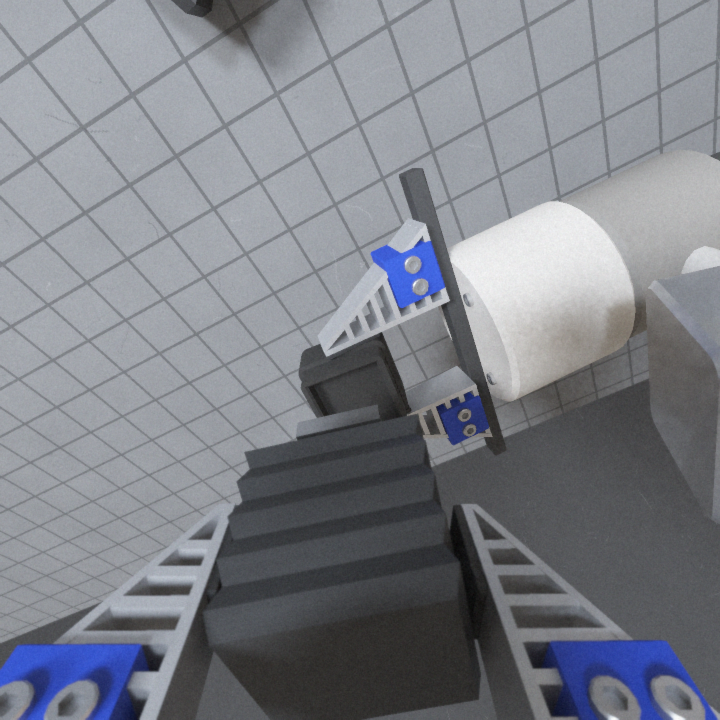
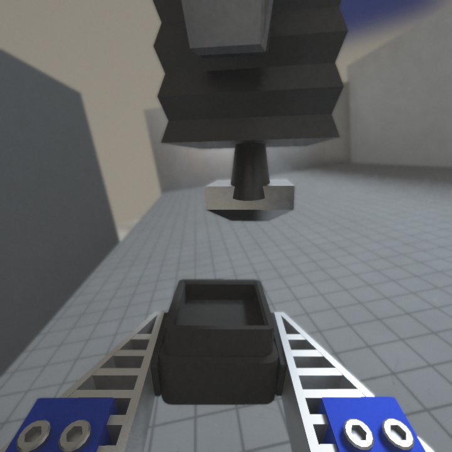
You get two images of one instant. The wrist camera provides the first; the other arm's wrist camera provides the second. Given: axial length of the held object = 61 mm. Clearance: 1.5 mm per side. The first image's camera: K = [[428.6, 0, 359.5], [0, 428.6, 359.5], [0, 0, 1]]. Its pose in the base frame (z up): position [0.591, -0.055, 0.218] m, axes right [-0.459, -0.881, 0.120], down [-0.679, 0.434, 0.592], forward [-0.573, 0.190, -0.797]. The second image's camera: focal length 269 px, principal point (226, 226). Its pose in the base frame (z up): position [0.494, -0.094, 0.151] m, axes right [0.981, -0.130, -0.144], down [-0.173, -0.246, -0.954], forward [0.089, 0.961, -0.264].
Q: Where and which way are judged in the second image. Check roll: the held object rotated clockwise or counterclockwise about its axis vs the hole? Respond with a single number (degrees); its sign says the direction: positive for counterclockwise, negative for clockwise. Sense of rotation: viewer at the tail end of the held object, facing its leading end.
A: -8.2

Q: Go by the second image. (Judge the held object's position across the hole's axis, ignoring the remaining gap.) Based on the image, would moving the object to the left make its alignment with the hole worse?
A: No

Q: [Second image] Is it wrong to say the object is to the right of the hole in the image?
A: No

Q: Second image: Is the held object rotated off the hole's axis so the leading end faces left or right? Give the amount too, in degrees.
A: 2.2° right

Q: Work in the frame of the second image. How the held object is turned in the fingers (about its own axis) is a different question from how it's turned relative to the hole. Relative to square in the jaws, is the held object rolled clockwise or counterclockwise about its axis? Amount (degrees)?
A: 14.5° counterclockwise

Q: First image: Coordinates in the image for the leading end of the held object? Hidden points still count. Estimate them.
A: (347, 433)

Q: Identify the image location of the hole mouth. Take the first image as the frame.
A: (355, 404)

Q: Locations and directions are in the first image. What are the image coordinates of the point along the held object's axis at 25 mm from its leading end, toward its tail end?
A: (350, 503)

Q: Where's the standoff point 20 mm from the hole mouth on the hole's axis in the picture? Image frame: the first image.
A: (357, 440)

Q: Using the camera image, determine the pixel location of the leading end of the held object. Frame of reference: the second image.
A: (250, 217)

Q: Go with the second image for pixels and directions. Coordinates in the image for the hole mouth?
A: (219, 299)

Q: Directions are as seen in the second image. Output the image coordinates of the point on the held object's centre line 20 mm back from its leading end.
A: (250, 146)

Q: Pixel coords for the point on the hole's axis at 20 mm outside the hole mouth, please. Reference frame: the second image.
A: (220, 239)

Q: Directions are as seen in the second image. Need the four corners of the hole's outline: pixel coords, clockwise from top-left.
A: (185, 281), (254, 282), (265, 323), (172, 323)

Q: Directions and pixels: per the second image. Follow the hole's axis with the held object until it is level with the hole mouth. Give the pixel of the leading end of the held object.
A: (247, 299)

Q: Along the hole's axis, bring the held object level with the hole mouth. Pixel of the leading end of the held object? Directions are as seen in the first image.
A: (345, 384)

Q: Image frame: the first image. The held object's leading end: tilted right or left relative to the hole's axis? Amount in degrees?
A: 0.5° left
